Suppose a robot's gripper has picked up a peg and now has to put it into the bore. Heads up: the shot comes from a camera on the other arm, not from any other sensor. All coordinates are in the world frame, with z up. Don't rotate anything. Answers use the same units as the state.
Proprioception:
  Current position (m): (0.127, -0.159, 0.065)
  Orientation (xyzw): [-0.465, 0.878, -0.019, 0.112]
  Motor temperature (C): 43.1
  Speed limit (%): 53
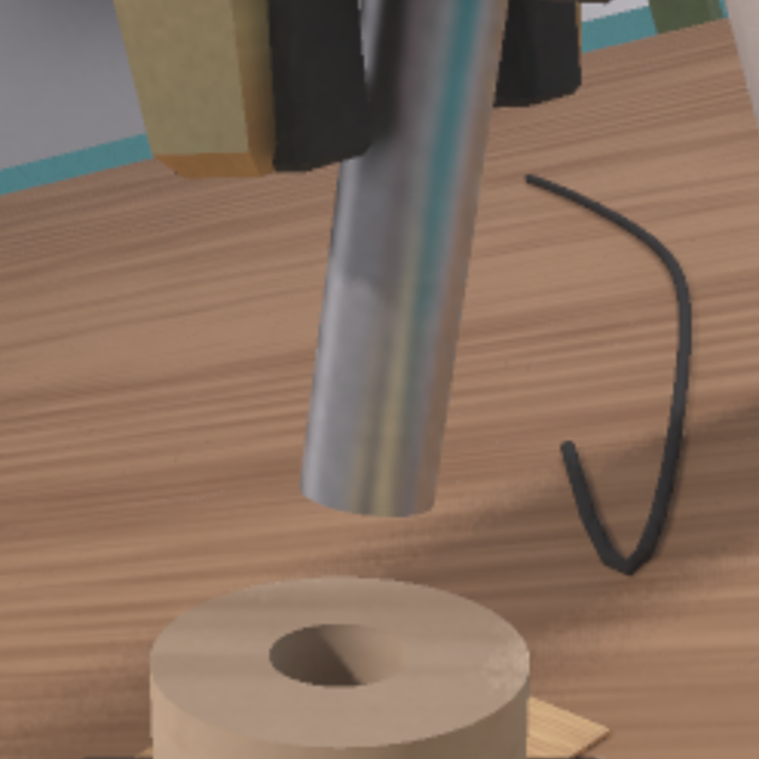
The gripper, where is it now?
(0.127, -0.159, 0.065)
